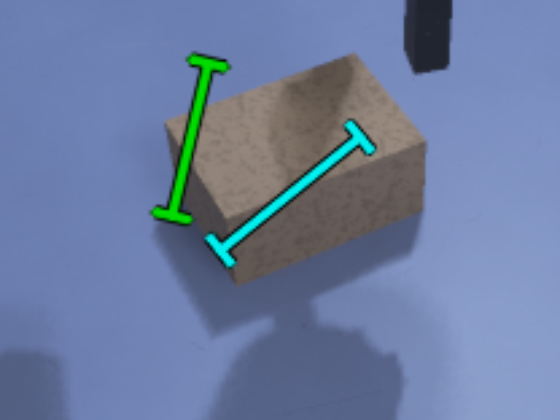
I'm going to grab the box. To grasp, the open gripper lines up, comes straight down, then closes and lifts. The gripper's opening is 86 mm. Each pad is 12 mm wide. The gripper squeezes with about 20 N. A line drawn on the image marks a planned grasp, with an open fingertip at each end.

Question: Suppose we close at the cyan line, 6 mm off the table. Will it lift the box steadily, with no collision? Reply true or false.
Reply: false
